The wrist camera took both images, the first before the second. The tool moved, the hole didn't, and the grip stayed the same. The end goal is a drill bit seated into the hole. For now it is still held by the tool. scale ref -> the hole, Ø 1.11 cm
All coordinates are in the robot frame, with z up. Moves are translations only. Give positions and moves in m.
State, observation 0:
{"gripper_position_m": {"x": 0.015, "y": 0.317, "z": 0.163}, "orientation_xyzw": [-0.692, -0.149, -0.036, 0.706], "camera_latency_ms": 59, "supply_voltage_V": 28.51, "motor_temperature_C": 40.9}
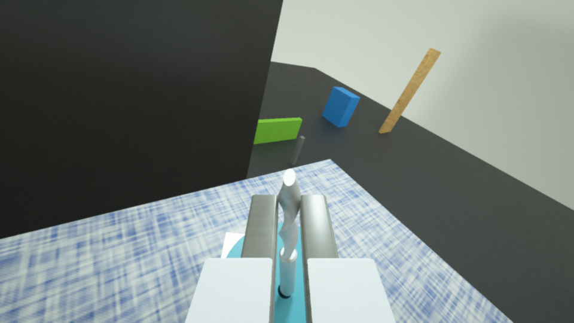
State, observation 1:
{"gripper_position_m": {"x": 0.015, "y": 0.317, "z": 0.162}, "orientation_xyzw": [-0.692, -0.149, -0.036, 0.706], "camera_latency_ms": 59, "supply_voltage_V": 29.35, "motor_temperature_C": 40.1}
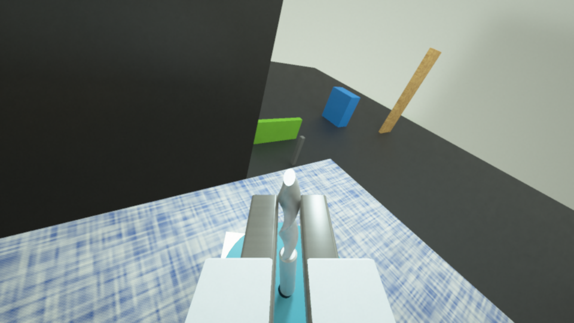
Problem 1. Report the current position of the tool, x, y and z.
{"x": 0.015, "y": 0.317, "z": 0.162}

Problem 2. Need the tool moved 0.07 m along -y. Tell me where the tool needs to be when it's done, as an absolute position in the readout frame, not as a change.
{"x": 0.015, "y": 0.247, "z": 0.162}
